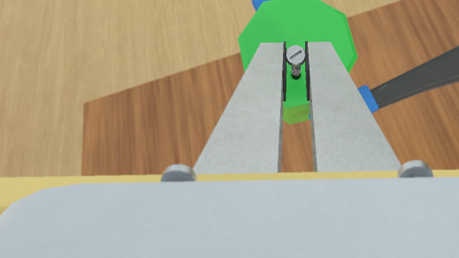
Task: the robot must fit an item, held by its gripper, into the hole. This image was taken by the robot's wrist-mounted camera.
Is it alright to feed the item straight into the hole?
Yes. It's lined up and straight, so slide it straight in.
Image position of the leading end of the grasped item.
[296, 71]
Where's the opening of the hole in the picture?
[296, 74]
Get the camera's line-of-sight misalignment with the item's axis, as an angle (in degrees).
13 deg
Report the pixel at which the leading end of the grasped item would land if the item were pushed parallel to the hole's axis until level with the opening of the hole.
[296, 74]
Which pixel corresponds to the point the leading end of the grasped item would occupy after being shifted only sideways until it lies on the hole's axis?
[296, 71]
